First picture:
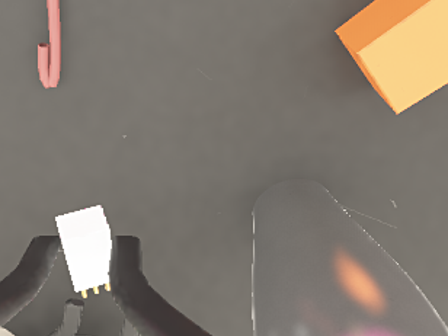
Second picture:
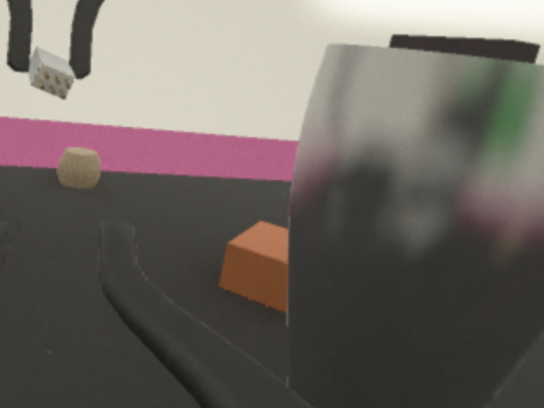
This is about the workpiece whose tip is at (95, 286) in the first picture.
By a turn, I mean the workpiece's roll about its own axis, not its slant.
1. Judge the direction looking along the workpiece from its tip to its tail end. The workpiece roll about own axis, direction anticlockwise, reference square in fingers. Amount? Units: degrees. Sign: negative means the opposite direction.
-18
